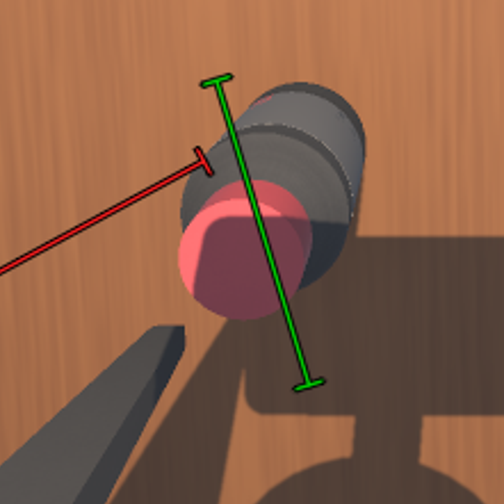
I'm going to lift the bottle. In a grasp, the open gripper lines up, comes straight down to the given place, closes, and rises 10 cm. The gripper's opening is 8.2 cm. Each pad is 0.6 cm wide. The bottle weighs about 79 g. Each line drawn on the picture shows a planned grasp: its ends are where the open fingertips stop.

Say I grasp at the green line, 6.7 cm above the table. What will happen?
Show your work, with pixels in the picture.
Open fingertips: (216, 80) and (309, 385)
Way in: clear.
The fingers overlap it by 2.3 cm from their tips.
Width at the pads: 3.7 cm
Once gripped, the pads press on it about 35° from head-on.
Weight: about 79 g
Center of mass: (280, 185), 0.1 cm horizontally from the middle of where it's gripped
The pads can hold that.
Answer: It's held firmly, and lifts cleanly.
